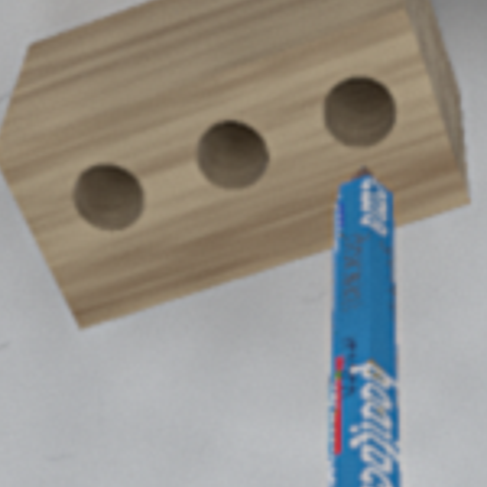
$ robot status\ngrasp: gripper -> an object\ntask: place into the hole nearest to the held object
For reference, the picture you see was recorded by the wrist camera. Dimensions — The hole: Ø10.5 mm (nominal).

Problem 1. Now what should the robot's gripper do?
It's lined up and straight, so push it straight in.
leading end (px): [363, 168]
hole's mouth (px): [359, 112]
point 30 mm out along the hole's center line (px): [359, 208]
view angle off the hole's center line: 23°
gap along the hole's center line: 18.3 mm
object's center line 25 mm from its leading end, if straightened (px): [363, 256]
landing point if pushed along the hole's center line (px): [363, 111]
